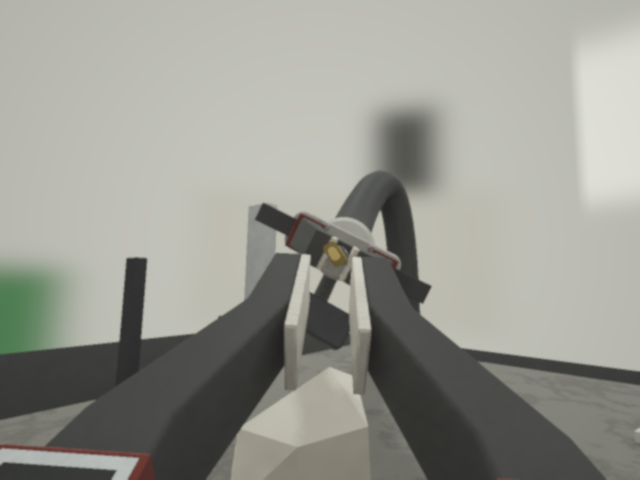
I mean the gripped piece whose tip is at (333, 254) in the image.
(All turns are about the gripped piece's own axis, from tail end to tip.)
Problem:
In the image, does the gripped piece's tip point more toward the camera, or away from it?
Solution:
toward
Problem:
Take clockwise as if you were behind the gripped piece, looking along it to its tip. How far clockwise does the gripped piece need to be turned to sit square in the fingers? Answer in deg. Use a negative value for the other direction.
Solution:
+31
